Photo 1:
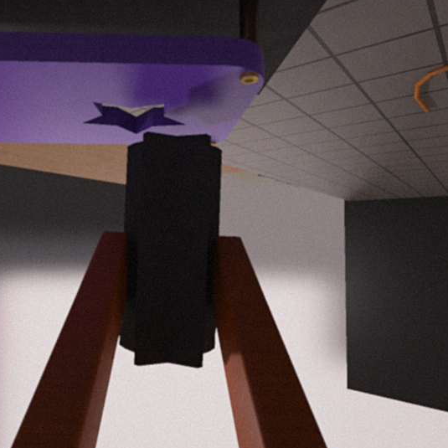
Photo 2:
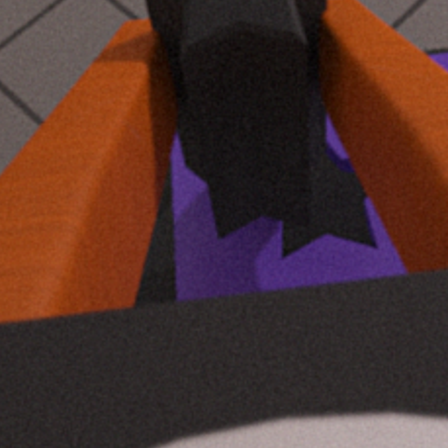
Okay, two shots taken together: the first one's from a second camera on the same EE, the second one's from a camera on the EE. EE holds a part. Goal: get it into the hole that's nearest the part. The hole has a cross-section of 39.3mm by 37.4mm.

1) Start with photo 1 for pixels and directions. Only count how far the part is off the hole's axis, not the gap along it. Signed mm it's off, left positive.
-15.2 mm

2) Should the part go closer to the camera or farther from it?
Closer

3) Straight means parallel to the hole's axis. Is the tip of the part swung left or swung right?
It's swung right.

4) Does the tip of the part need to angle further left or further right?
Further left

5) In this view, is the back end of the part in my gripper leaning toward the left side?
Yes
